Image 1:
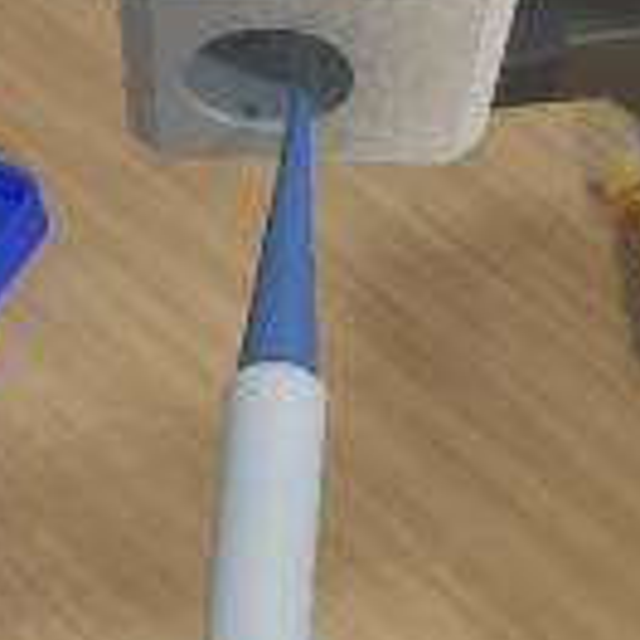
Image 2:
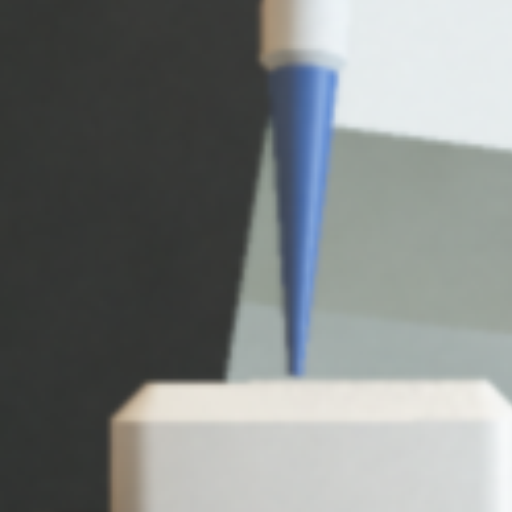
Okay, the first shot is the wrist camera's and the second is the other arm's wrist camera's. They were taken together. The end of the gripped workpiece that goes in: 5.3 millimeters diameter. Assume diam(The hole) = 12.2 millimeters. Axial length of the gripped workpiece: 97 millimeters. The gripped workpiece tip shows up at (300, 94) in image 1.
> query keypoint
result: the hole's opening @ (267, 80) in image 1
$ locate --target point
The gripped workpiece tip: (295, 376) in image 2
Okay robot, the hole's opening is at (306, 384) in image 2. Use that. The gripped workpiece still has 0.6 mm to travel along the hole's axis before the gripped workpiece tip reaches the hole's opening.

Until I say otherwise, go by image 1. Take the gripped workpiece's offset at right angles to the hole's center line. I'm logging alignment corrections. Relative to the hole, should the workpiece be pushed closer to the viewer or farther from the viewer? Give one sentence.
It should be pushed closer to the viewer.
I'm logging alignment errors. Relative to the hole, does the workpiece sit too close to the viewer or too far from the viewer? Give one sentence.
It sits too far from the viewer.
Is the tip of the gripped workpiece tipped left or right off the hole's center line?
right
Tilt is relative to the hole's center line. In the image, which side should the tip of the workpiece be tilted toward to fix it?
Left
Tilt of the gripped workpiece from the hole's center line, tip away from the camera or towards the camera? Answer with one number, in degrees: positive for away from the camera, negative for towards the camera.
2
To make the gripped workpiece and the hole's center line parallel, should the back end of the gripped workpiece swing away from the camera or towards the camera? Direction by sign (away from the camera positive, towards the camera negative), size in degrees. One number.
2
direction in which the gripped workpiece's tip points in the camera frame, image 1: [0.07, -0.94, 0.32]
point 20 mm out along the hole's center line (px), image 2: (305, 116)
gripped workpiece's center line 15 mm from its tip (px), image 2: (300, 172)
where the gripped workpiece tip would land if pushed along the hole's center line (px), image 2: (295, 384)
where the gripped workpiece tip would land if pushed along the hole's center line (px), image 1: (300, 87)
